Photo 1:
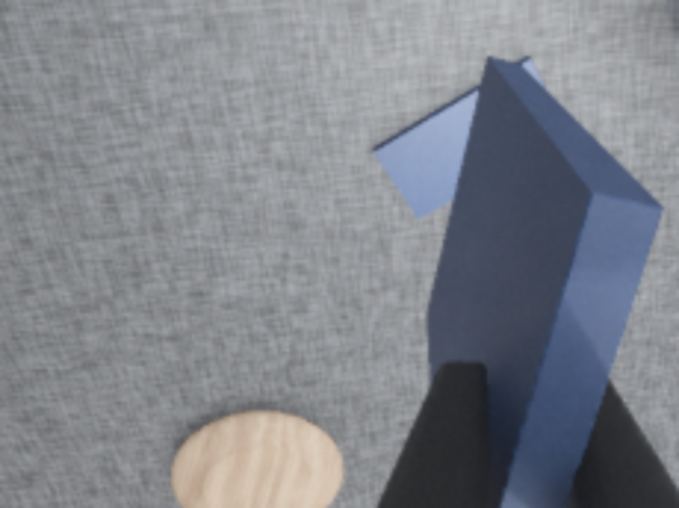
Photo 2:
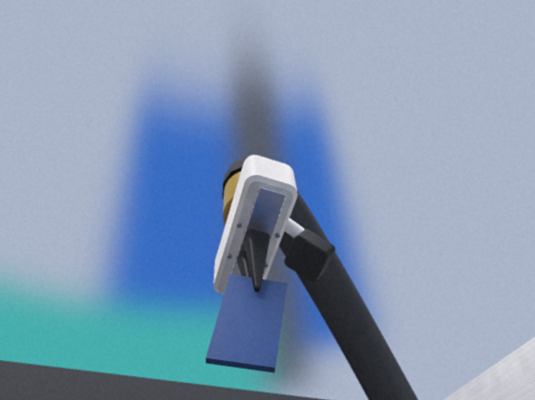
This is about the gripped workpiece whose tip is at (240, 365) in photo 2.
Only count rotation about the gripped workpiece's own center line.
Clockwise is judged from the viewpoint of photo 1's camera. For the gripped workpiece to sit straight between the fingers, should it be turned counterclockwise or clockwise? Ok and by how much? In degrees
counterclockwise, 11°
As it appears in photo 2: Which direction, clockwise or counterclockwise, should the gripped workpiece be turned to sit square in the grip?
clockwise
